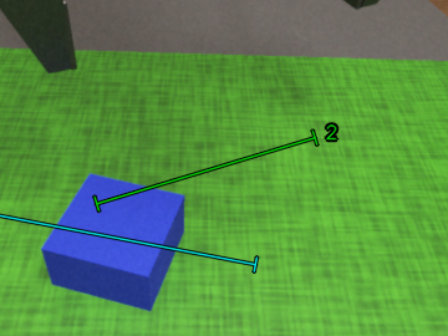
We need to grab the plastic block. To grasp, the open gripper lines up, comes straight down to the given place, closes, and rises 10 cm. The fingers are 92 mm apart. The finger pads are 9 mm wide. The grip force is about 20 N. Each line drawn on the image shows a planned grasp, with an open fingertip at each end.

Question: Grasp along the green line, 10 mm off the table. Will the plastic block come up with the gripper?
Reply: No.
